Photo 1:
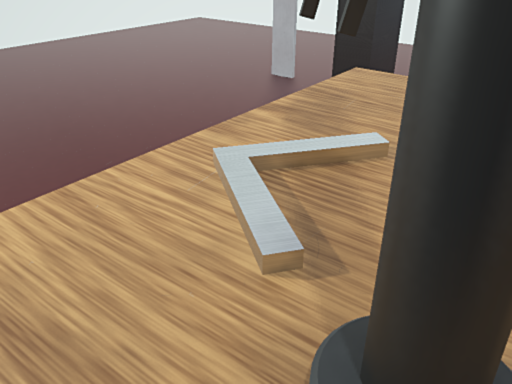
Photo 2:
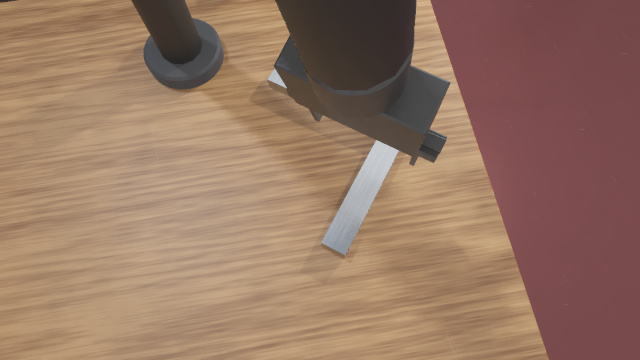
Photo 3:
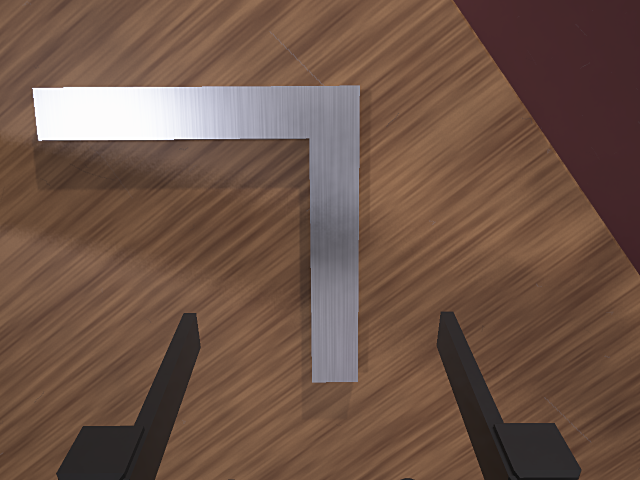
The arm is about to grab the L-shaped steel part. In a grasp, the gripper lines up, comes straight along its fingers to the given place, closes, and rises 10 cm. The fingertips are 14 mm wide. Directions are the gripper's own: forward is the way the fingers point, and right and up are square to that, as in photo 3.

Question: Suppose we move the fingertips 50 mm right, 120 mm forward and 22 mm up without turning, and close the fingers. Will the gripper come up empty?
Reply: Yes.

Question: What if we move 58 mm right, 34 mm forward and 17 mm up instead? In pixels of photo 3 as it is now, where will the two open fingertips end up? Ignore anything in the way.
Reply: (367, 236) and (574, 235)
